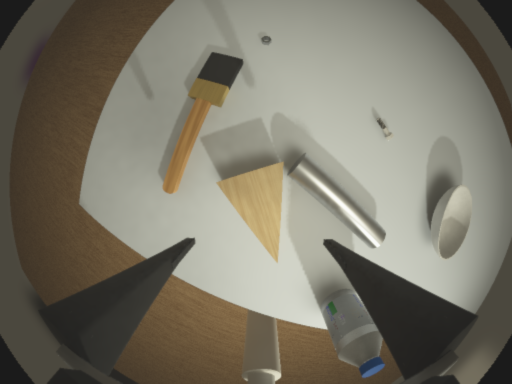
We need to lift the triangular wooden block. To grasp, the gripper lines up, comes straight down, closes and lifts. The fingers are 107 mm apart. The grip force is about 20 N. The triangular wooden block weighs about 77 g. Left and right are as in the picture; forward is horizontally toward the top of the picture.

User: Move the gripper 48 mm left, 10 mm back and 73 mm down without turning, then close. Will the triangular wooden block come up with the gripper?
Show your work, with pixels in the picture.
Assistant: Open fingertips: (180, 223) and (264, 226)
Their height above the table: 12 mm
Way in: a finger hits the triangular wooden block at (265, 229).
Answer: No.

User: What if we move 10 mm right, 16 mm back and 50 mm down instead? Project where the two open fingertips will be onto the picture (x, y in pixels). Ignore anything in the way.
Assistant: (220, 236) and (316, 237)

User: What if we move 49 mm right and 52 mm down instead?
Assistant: (255, 223) and (347, 221)
